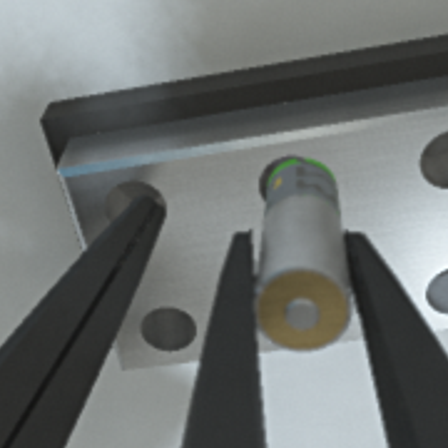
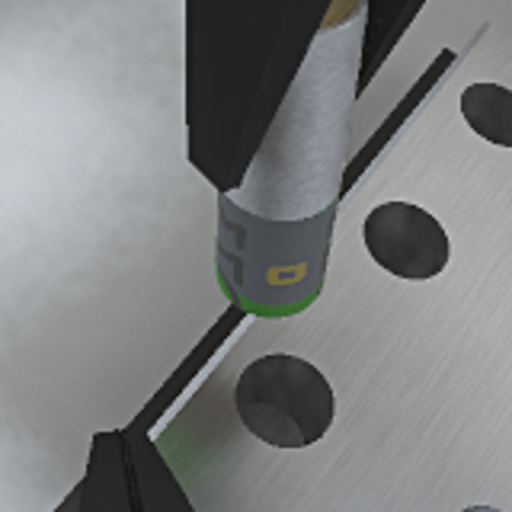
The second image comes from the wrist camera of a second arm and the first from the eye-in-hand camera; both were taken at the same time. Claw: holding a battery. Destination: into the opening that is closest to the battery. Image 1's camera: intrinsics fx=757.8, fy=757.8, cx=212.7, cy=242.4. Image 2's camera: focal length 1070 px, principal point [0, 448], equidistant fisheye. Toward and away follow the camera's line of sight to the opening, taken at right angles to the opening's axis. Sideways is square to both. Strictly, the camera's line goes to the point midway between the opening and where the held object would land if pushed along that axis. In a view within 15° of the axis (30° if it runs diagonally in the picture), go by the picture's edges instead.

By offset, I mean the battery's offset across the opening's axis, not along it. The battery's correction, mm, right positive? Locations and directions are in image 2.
9.5 mm

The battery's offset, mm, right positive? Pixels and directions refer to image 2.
-9.5 mm

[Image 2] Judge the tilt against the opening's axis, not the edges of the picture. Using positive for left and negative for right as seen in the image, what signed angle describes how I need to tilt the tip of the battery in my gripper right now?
9°

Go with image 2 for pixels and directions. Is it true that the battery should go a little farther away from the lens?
No
